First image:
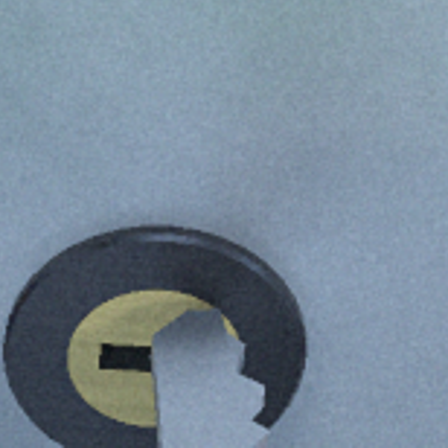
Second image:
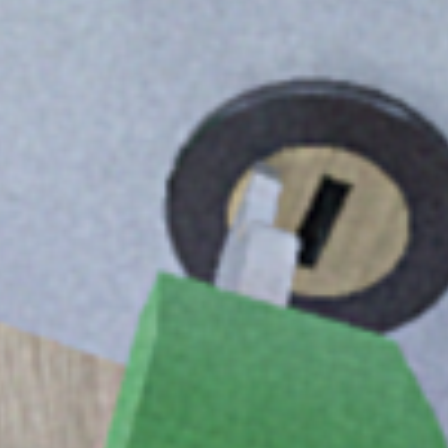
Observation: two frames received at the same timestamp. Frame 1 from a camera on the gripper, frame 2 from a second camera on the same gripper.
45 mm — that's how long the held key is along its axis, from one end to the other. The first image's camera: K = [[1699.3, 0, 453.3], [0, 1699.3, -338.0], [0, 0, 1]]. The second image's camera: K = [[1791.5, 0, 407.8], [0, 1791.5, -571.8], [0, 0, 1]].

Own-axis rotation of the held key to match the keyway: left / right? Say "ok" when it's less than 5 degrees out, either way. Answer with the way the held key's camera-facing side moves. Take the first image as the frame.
ok
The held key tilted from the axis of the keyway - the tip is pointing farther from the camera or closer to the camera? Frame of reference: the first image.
Farther
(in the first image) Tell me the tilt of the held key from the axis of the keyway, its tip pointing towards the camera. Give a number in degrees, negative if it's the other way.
-4.6
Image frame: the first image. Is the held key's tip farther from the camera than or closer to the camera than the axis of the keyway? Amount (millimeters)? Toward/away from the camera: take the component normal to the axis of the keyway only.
5.9 mm closer
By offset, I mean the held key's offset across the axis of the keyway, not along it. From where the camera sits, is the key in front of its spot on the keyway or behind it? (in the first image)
in front
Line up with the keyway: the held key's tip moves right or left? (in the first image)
Left
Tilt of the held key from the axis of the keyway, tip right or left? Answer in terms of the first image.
Left
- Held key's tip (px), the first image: (202, 320)
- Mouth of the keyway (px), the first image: (155, 359)
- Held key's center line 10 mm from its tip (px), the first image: (213, 403)
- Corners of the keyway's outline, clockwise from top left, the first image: (100, 342), (212, 350), (209, 375), (98, 368)
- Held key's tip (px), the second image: (263, 178)
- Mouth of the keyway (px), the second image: (318, 222)
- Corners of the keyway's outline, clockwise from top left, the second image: (322, 172), (354, 183), (314, 271), (282, 260)
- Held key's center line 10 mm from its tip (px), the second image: (244, 252)
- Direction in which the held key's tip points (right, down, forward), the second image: [0.06, -0.13, 0.99]
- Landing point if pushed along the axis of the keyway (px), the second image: (265, 165)
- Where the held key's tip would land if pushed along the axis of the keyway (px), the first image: (203, 307)
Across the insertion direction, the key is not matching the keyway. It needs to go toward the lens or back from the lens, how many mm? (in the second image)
Back from the lens, 4.8 mm.
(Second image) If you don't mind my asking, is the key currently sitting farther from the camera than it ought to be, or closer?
closer
